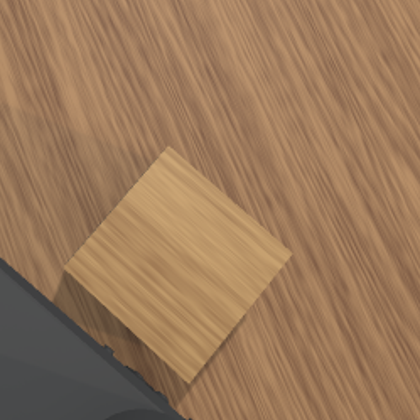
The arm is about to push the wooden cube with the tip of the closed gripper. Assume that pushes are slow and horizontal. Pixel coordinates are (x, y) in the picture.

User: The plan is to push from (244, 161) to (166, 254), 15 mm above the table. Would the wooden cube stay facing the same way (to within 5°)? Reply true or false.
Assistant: true
